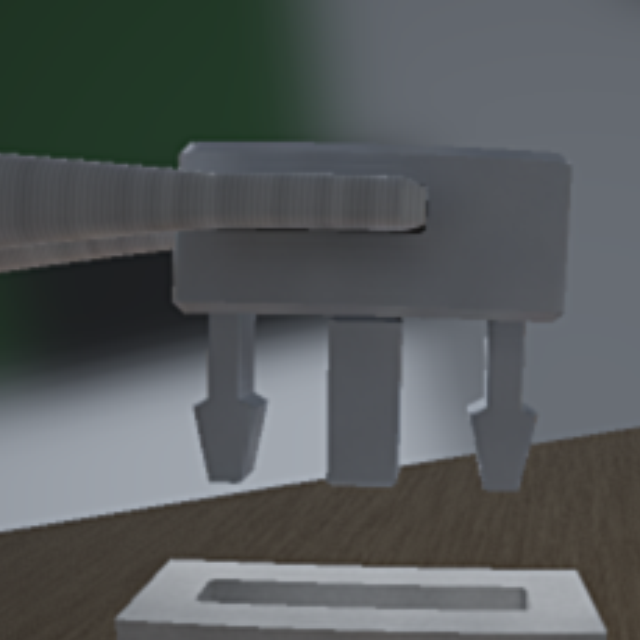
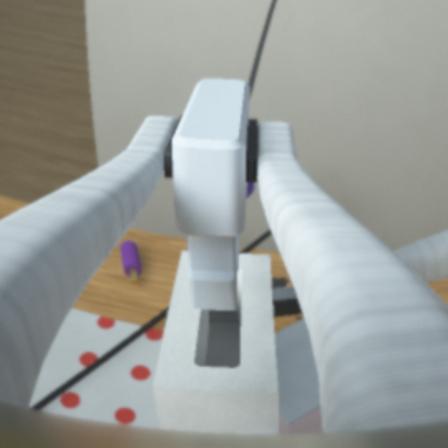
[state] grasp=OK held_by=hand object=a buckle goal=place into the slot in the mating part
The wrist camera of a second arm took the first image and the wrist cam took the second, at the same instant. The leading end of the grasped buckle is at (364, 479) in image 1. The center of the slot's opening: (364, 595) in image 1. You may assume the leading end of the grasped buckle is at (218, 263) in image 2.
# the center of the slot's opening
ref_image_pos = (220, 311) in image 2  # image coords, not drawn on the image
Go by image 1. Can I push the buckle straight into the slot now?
Yes. It's lined up and straight, so push it straight in.
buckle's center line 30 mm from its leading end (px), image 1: (374, 172)
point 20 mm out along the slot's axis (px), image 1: (365, 398)
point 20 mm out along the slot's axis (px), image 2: (217, 227)
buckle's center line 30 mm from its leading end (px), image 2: (216, 115)
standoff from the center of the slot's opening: 12 mm
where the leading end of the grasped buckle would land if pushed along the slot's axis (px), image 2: (220, 311)
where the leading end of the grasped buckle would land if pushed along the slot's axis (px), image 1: (364, 595)
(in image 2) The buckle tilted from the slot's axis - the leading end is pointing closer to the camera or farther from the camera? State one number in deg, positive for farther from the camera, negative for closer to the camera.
0
